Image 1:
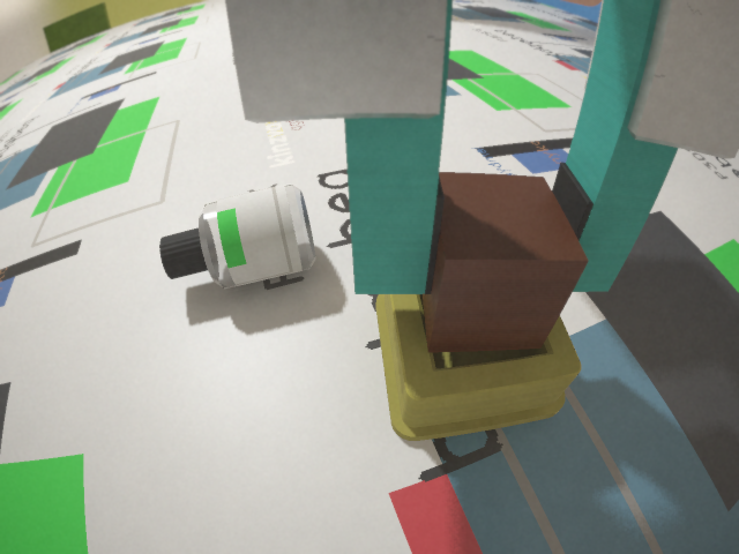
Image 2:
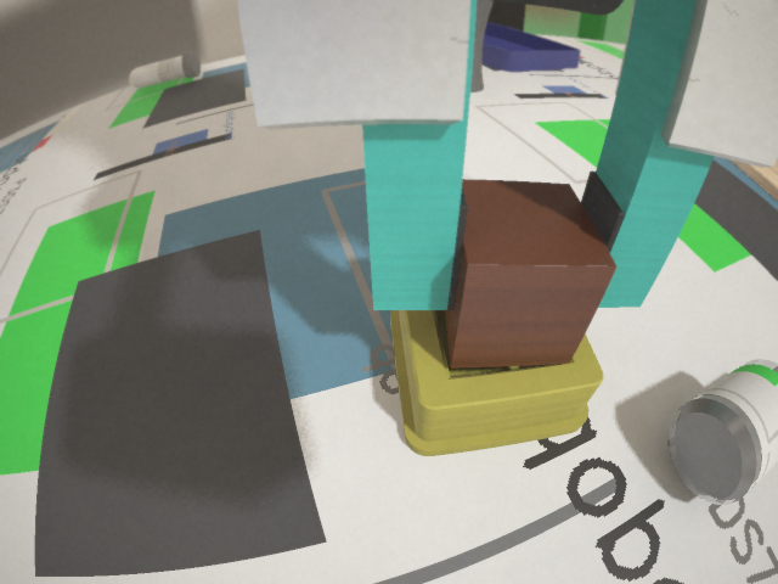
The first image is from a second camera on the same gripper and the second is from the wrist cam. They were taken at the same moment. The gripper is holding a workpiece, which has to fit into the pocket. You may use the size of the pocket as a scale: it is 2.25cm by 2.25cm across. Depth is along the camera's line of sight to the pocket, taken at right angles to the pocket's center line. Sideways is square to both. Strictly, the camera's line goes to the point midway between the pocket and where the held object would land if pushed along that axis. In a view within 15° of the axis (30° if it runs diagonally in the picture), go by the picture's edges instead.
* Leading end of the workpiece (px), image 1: (477, 304)
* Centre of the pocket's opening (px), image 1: (480, 310)
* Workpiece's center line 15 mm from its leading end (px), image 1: (493, 249)
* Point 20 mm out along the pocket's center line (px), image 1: (503, 235)
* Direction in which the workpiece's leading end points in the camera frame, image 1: [0.01, 0.68, 0.74]
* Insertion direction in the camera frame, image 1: [0.01, 0.68, 0.74]
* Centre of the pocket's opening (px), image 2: (497, 319)
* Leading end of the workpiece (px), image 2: (502, 318)
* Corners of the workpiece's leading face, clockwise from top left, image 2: (441, 278), (542, 278), (569, 363), (450, 368)
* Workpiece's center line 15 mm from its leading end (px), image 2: (518, 258)
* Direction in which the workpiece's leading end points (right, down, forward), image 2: [0.02, 0.70, 0.72]
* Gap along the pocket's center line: 1 mm
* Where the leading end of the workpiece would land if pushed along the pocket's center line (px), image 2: (501, 322)
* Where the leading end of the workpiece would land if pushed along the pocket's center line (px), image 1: (476, 307)

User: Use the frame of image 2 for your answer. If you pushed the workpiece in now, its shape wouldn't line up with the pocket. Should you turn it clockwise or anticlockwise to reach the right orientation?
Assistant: Turn it anticlockwise.

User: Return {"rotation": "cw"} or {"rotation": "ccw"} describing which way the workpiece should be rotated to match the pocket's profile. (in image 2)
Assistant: {"rotation": "ccw"}

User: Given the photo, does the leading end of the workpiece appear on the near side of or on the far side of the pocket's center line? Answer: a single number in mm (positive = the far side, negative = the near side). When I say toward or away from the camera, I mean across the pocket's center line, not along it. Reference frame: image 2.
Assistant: 0

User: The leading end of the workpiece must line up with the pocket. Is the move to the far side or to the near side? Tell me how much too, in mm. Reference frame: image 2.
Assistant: 0 mm

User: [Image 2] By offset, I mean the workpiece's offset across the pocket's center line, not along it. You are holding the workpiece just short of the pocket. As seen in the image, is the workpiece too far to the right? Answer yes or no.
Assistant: Yes

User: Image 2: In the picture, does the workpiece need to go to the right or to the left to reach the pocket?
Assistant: It needs to go to the left.

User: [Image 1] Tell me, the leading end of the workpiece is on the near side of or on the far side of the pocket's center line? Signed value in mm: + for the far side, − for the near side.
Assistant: 0
